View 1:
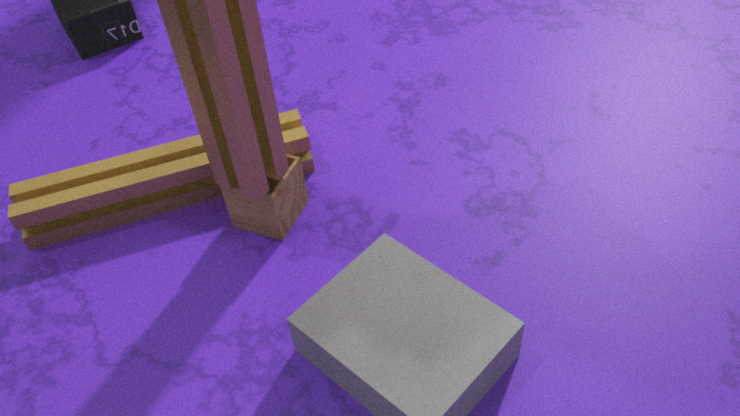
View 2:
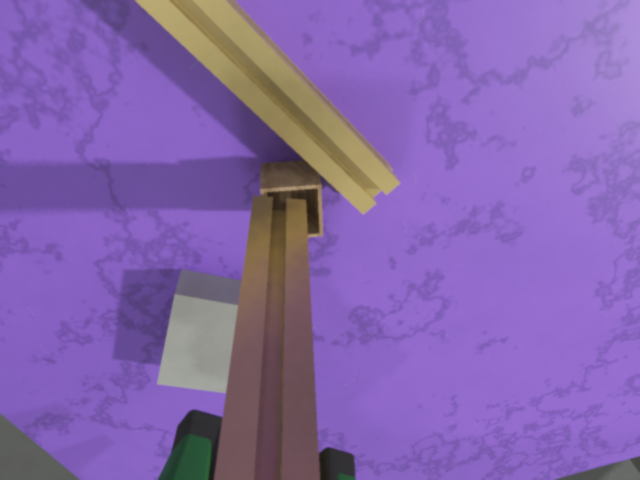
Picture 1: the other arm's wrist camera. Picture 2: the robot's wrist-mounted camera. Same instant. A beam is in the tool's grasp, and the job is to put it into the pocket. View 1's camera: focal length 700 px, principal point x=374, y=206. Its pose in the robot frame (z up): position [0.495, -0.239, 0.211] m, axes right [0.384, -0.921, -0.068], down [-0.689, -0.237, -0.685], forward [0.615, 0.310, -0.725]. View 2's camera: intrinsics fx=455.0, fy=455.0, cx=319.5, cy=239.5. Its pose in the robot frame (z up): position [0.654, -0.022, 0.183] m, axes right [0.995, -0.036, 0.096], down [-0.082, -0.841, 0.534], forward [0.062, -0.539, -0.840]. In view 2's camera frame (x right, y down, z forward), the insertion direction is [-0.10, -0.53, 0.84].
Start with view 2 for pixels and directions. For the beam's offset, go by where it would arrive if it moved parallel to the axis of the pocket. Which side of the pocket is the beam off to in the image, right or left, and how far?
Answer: Left, 6.0 mm

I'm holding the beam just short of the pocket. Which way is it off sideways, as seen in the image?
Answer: Left.

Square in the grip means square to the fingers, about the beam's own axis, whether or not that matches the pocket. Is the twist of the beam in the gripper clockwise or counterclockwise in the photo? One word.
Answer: counterclockwise

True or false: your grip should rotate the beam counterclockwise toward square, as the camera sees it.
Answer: False

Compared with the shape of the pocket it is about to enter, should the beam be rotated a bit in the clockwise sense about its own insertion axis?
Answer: No

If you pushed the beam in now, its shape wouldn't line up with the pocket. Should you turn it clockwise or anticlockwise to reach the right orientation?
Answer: Turn it anticlockwise.

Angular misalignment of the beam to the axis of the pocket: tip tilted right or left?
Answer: right

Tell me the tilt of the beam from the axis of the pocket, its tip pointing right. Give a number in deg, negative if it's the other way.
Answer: 3

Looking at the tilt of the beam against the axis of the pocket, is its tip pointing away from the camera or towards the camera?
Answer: towards

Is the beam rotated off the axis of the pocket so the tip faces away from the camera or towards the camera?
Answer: towards

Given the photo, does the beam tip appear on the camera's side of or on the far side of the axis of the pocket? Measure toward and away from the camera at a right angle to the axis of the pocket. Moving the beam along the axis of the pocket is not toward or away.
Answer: far side

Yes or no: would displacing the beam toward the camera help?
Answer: Yes
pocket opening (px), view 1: x=260, y=170
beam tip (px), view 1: x=252, y=175
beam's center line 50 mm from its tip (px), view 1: x=226, y=72
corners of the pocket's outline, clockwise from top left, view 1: x=250, y=147, x=295, y=158, x=270, y=194, x=224, y=181
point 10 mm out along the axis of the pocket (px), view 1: x=255, y=151
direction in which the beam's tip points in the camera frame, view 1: [0.04, 0.64, 0.77]
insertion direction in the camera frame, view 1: [0.07, 0.69, 0.73]
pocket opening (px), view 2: x=292, y=213
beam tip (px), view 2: x=277, y=219
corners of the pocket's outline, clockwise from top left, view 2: x=264, y=192, x=317, y=188, x=319, y=233, x=269, y=237
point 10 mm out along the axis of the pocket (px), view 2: x=294, y=226
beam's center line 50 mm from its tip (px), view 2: x=273, y=309
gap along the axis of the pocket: 2.8 mm
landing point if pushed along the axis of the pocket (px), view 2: x=277, y=216
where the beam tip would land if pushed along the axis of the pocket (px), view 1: x=254, y=180

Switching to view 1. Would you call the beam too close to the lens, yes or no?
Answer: Yes

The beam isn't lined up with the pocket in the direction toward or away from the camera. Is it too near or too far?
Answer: Too near
